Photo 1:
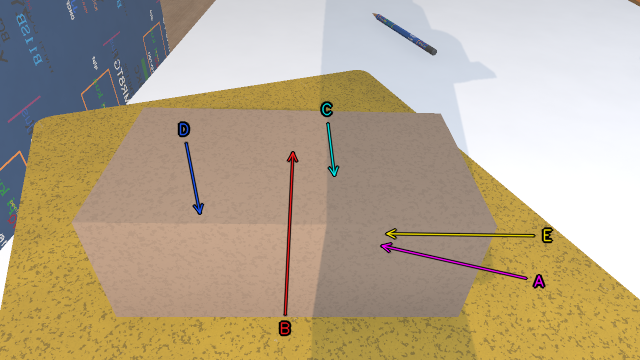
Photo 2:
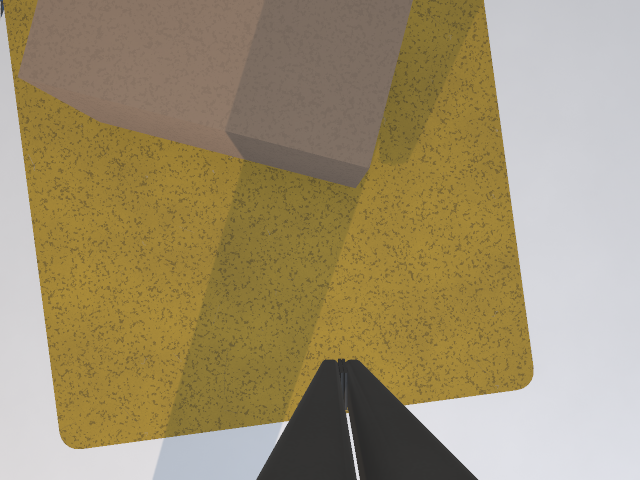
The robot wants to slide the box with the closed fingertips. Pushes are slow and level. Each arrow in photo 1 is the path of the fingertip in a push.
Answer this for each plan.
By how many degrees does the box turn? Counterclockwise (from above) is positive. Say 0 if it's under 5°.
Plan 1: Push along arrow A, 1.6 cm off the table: 0
